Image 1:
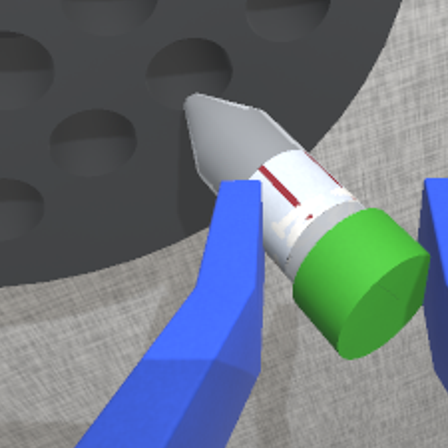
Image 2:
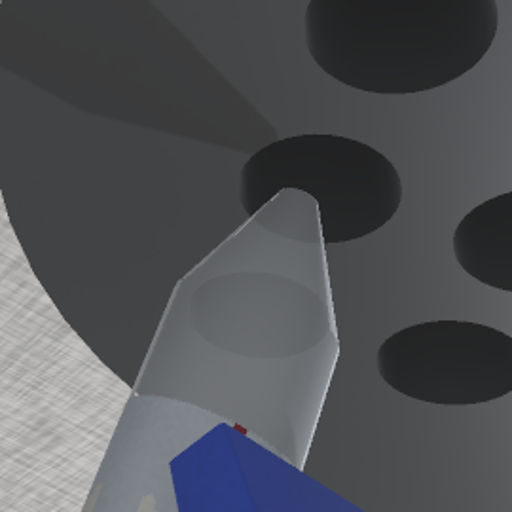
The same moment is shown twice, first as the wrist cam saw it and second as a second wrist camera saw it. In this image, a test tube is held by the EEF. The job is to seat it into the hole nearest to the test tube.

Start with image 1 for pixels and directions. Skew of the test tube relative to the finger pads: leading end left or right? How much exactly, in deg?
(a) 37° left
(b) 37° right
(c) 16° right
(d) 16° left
a

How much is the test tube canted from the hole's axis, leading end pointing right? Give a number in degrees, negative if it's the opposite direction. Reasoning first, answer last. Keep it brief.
Leading end at [193, 102]
50 mm back along its center line: [333, 249]
If it were straight, that would be at [246, 275]
The difference has a component of 92.9 px right
At about 5.62 px/mm, that's 92.9 / 5.62 = 16.5 mm
Its rear end leans asin(16.5 / 50) = 19° that way, so its leading end points left
So: -19

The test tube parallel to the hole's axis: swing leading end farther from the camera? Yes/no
yes

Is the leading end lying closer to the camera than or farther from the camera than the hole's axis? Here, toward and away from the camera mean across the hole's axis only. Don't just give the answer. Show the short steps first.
Image 1: leading end at [193, 102], hole at [189, 75]
Image 2: leading end at [298, 199], hole at [318, 191]
Let g be the gap along the axis, d the offset away from image 1's camera, and s the offset to the right in image 1
s ≈ -1.0 mm
In image 1 it looks 6.1 mm out along the axis: 0.6 g + 0.8 d = 6.1
In image 2 it looks 1.0 mm out along the axis: 0.72 g - 0.46 d + 0.52 s = 1.0
Solving: g = 4.7 mm, d = 4.1 mm
So: farther

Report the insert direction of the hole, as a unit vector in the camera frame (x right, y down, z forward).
[-0.30, -0.55, 0.78]

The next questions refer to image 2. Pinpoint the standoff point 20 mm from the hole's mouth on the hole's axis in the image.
[322, 320]

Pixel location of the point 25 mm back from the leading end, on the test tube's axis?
[231, 383]

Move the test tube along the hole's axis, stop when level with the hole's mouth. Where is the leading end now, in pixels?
[297, 171]

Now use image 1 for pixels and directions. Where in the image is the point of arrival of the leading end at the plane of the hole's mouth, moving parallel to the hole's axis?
[189, 90]

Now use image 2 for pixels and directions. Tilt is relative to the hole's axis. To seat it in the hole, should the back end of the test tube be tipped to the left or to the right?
right
